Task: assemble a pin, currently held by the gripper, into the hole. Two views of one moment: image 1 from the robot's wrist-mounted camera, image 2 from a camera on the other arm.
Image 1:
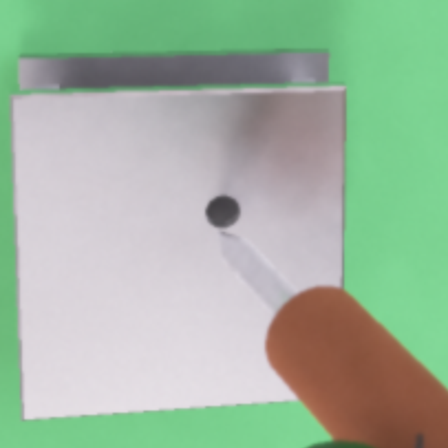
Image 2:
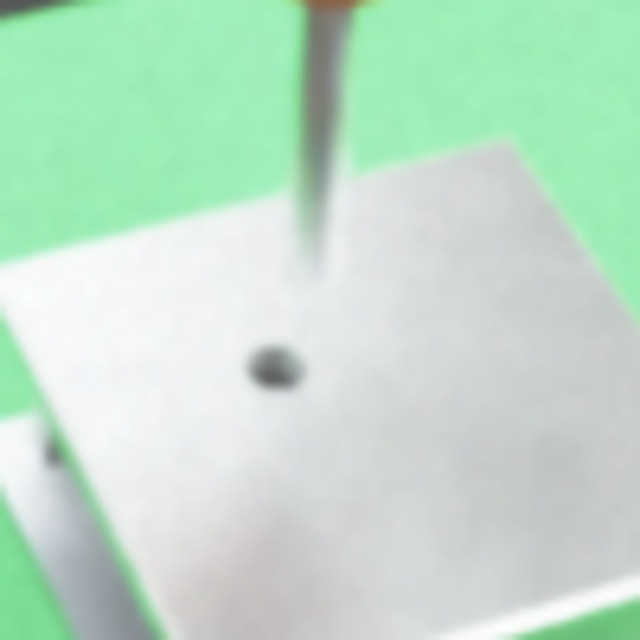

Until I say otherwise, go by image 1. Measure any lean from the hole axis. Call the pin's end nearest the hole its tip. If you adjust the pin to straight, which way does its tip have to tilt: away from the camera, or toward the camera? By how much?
Away from the camera, 8 degrees

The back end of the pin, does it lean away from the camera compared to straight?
Yes

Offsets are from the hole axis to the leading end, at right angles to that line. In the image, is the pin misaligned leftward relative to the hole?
Yes

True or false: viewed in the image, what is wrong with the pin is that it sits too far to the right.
False

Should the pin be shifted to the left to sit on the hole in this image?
No

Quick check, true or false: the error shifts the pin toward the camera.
False

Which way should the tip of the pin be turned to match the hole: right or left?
Right

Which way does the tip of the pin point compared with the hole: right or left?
Left
